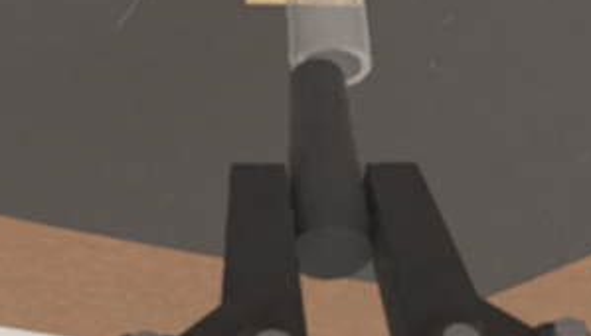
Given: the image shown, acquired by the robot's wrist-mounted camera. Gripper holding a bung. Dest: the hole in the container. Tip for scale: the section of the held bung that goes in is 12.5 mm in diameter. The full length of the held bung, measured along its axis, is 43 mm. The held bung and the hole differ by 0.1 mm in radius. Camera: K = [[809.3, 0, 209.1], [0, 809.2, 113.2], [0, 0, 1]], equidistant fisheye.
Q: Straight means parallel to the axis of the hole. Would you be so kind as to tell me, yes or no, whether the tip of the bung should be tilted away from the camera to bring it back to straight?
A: No

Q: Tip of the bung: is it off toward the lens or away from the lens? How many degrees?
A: Away from the lens, 20°

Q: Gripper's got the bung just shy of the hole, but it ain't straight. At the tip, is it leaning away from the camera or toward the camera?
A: Away

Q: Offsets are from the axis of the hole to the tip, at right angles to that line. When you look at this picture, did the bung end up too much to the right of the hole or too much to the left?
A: left

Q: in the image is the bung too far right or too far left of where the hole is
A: too far left

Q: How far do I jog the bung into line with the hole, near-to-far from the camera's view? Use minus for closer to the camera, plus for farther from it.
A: +1.2 mm

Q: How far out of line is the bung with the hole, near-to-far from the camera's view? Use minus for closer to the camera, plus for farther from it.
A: -1.2 mm

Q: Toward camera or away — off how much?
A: 1.2 mm toward the camera.
